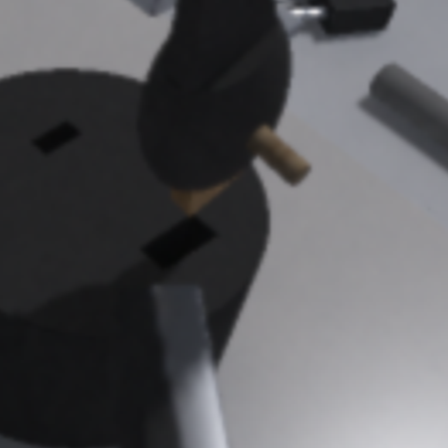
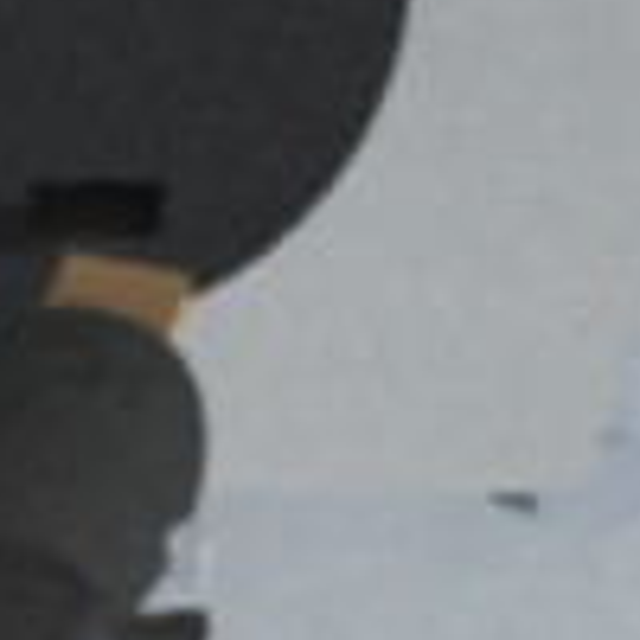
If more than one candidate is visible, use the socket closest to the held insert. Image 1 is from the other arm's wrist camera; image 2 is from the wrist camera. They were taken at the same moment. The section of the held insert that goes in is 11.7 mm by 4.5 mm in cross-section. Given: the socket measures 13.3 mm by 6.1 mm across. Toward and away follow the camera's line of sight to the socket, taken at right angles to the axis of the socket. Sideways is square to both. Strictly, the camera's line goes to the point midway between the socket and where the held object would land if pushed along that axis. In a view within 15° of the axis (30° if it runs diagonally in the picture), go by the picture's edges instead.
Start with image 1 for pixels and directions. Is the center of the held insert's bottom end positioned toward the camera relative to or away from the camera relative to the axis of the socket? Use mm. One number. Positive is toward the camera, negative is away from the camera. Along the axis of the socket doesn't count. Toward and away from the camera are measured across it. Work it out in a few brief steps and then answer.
Image 1: tip at [206, 186], socket at [179, 241]
Image 2: tip at [128, 283], socket at [94, 210]
Let g be the gap along the axis, d the offset away from image 1's camera, and s the offset to the right in image 1
s ≈ 1.4 mm
In image 1 it looks 10.0 mm out along the axis: 0.66 g + 0.75 d = 10.0
In image 2 it looks 2.1 mm across the axis (right is positive): 0.95 d + 0.3 s = 2.1
Solving: g = 13.1 mm, d = 1.8 mm
So: -1.8

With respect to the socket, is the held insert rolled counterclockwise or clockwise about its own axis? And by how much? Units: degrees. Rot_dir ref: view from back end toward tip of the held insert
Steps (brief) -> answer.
Across its tip, its midline runs from [197, 178] to [215, 195]
Matched to the socket, that would run from [196, 178] to [215, 194]
So it's rolled about 1° clockwise
So: clockwise, 1°

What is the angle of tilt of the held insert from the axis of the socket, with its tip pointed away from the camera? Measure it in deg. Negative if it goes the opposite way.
18

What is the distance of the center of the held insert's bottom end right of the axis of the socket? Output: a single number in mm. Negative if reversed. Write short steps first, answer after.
Tip at [206, 186], socket at [179, 241]
Gap along the axis ≈ 13.1 mm
Pushed straight in, it lands at [189, 236]
Its miss has a component of 8.0 px right
Scale that way ≈ 5.9 px/mm
Offset = 8.0 / 5.9 = 1.4 mm
So: 1.4
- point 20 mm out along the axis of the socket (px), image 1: [205, 163]
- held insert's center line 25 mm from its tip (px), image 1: [212, 111]
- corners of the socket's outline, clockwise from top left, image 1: [139, 248], [192, 213], [218, 234], [165, 270]
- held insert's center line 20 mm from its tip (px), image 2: [74, 411]
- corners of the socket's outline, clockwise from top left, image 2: [28, 182], [164, 181], [158, 238], [25, 239]
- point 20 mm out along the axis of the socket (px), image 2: [111, 320]
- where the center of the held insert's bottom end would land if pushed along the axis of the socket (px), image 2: [115, 213]
